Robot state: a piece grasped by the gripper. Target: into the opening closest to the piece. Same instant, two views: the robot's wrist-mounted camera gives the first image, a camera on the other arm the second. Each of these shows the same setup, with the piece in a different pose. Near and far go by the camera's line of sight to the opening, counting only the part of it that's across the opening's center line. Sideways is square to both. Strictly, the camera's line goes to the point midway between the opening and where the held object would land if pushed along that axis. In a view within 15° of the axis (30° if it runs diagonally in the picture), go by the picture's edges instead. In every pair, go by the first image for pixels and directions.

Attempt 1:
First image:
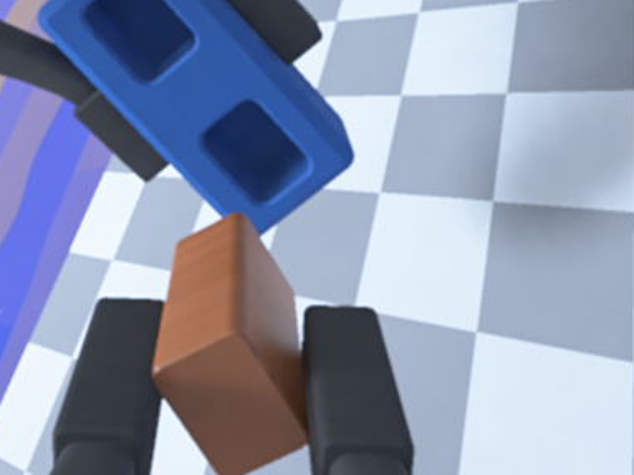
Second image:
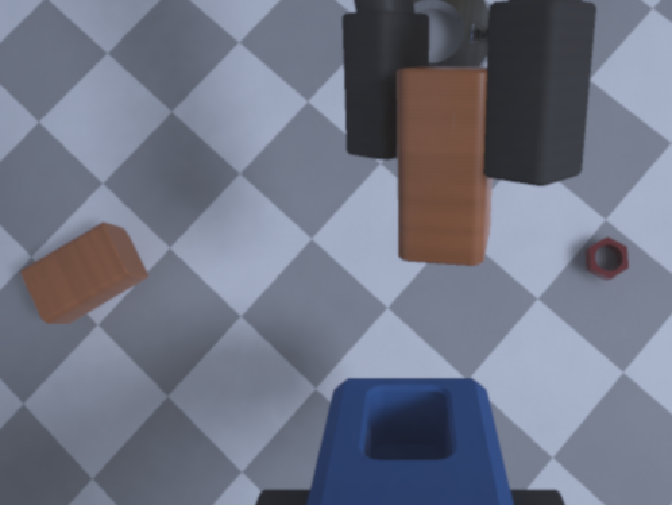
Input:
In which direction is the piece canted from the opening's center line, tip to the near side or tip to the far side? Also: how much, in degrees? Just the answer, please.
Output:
0.0 degrees
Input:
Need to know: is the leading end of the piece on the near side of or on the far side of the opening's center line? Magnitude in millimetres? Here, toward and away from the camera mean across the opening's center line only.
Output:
Far side, 4.9 mm
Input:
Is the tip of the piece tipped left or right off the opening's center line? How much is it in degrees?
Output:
0.0 degrees
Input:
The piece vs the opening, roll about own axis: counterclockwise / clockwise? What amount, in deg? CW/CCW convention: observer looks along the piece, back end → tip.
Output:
Clockwise, 11.1 degrees
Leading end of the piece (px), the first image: (235, 271)
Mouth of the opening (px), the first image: (255, 153)
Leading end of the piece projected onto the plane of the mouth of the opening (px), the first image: (238, 178)

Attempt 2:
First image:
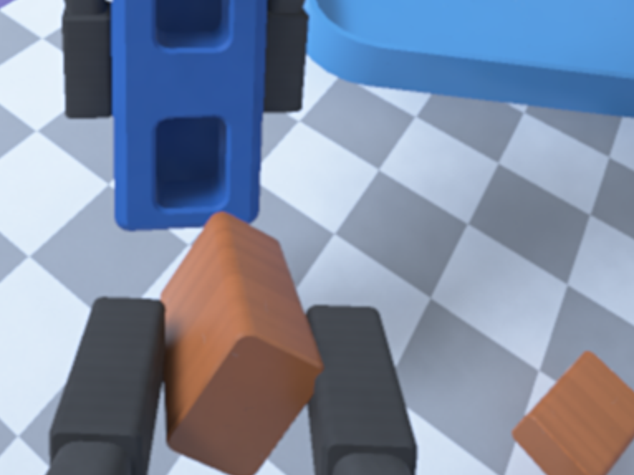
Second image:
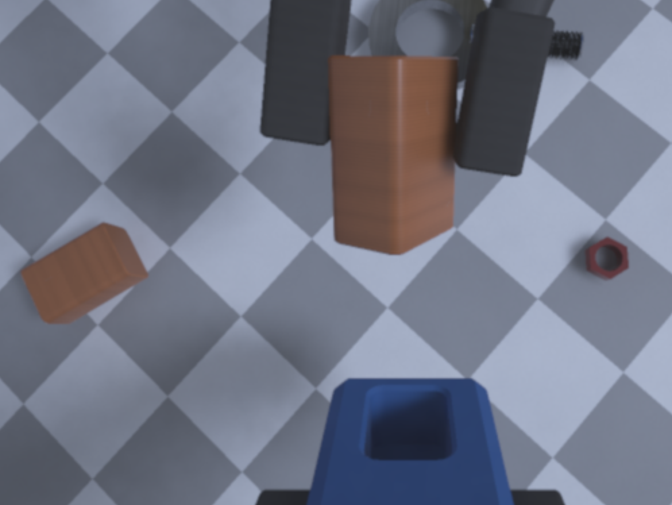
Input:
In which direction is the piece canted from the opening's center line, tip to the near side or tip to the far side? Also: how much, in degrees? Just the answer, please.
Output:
Far side, 0.1 degrees
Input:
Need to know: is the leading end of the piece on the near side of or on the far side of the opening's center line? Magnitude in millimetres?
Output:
Far side, 2.2 mm
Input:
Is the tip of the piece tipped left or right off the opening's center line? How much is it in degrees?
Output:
Right, 0.4 degrees
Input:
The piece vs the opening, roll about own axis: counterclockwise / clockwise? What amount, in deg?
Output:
Clockwise, 31.6 degrees
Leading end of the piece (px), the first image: (220, 271)
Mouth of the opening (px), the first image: (191, 164)
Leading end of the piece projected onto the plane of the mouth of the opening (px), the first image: (200, 174)

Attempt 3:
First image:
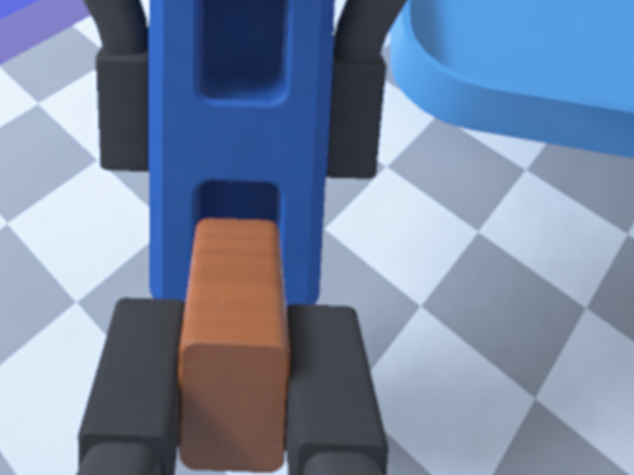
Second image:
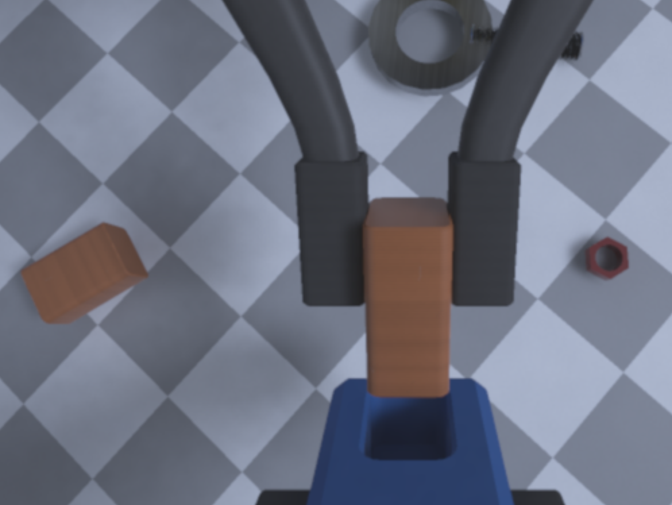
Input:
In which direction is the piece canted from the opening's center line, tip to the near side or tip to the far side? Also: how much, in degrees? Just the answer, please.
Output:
0.0 degrees
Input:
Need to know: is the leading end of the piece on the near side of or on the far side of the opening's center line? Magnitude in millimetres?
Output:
0.0 mm
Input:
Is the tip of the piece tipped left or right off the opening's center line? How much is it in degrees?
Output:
0.0 degrees
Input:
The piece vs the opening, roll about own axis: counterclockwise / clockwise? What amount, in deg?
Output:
0.0 degrees
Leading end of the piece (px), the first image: (236, 271)
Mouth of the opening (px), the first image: (237, 236)
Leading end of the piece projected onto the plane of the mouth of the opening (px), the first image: (237, 236)

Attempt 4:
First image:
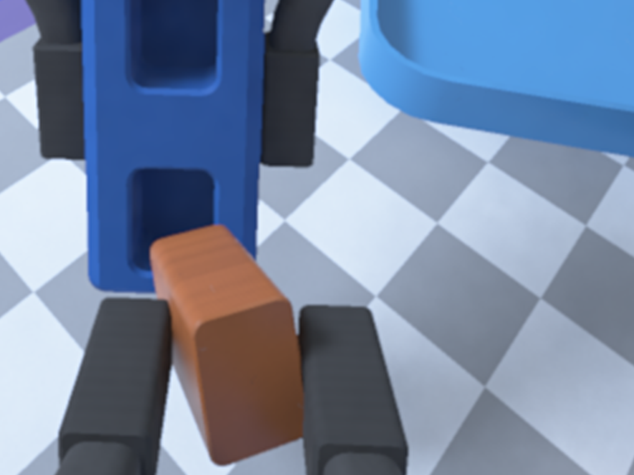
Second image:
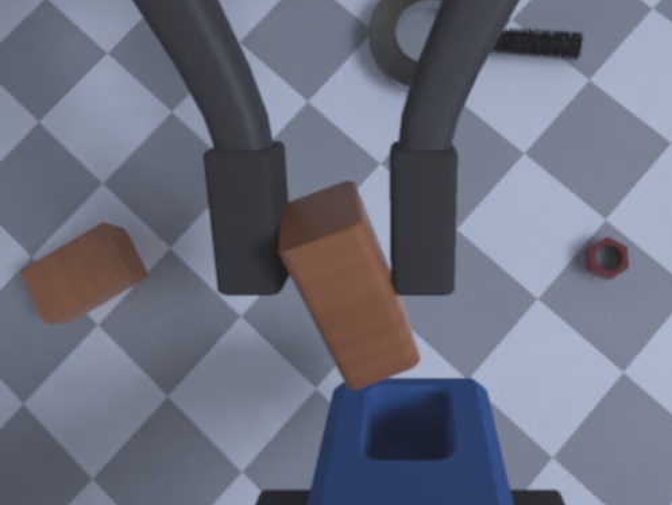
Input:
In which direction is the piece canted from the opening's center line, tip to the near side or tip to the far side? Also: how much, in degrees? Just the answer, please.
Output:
Far side, 14.5 degrees
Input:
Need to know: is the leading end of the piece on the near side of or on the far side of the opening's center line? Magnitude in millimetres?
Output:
Far side, 2.8 mm
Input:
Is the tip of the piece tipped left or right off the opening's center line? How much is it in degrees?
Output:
Left, 16.0 degrees
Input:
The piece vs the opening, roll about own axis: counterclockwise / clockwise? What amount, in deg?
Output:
Counterclockwise, 8.5 degrees
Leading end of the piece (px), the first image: (197, 287)
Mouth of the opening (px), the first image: (172, 223)
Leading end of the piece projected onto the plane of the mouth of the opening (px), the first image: (202, 244)

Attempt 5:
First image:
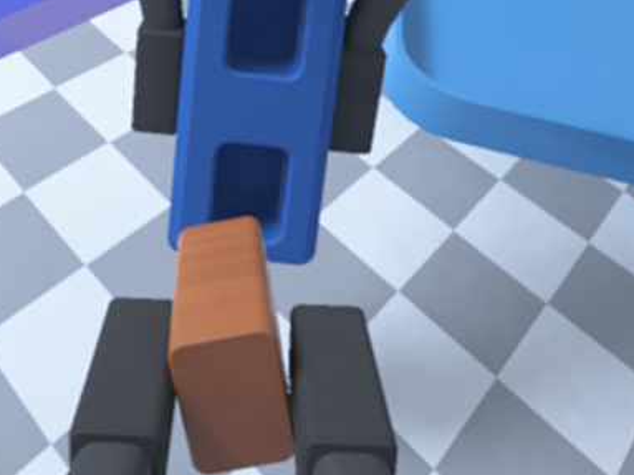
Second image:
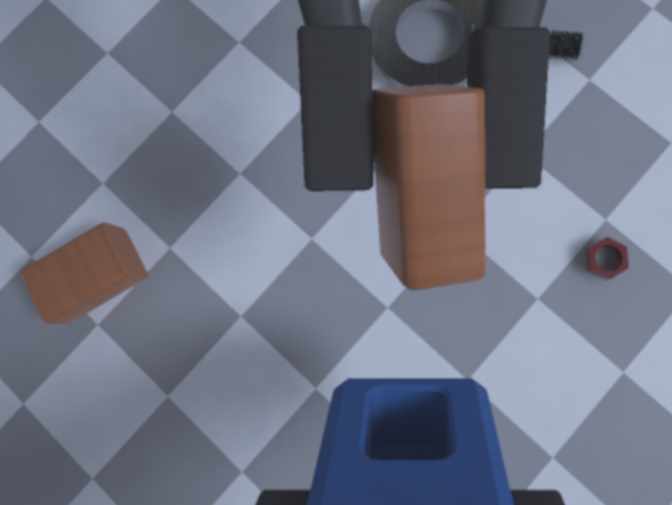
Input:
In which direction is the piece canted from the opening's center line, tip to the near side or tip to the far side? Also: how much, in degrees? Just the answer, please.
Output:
Far side, 0.1 degrees
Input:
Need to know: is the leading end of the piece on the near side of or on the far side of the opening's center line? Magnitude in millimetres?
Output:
Near side, 0.1 mm
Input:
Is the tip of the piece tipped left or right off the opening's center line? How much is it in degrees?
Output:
Left, 2.8 degrees
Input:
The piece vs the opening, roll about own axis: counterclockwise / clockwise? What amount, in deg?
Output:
Counterclockwise, 16.0 degrees
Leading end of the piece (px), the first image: (228, 274)
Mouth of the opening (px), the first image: (249, 193)
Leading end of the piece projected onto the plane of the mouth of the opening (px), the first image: (231, 193)

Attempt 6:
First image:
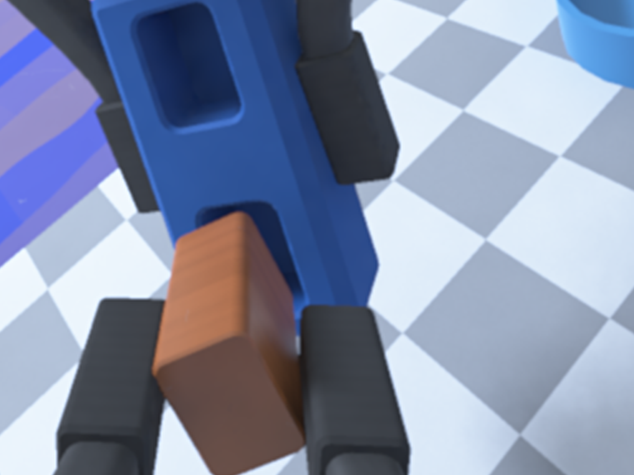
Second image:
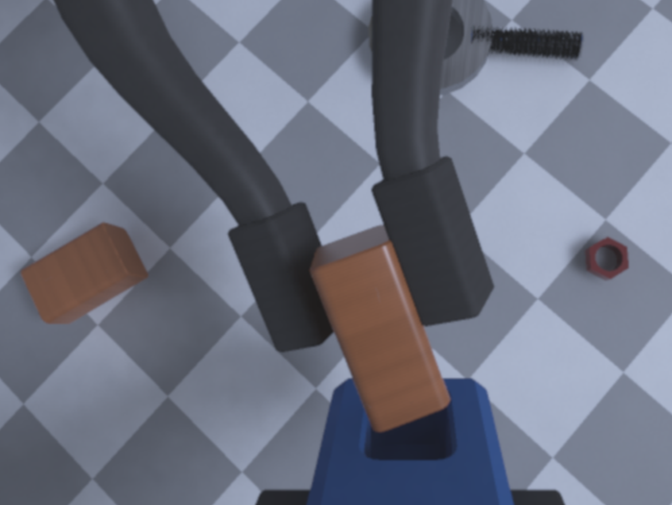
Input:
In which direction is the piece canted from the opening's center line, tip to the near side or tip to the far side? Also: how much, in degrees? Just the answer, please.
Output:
Far side, 10.4 degrees
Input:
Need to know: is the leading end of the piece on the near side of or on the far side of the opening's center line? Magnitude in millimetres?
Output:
Near side, 1.4 mm
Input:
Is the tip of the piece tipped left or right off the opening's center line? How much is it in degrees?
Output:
Left, 17.3 degrees
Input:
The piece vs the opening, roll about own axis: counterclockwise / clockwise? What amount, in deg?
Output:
Counterclockwise, 7.3 degrees
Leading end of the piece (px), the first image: (234, 271)
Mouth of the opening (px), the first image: (250, 262)
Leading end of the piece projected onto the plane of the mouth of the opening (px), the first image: (247, 250)
